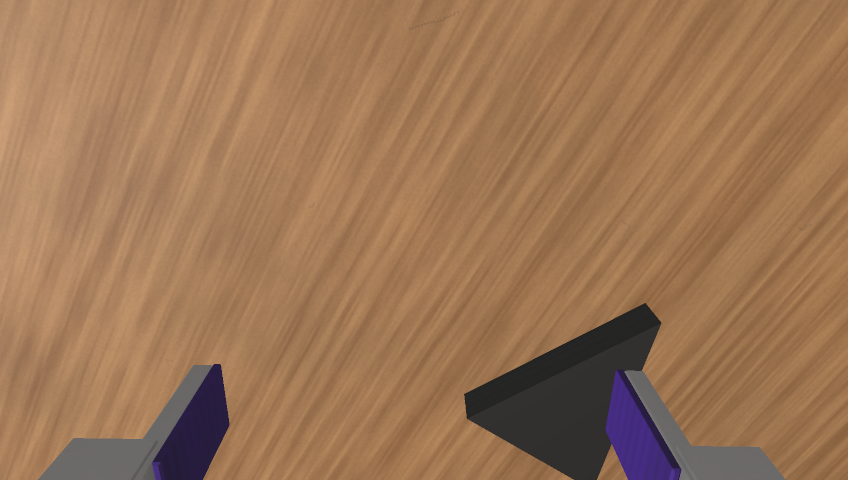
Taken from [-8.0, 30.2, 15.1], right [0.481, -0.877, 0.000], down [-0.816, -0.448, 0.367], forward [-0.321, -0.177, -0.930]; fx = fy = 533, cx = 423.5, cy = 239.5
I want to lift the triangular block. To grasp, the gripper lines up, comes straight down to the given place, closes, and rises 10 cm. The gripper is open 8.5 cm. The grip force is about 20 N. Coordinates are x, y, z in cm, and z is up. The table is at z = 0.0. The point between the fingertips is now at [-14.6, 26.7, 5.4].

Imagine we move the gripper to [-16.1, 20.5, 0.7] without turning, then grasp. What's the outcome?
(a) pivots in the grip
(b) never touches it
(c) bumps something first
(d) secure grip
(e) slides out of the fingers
d
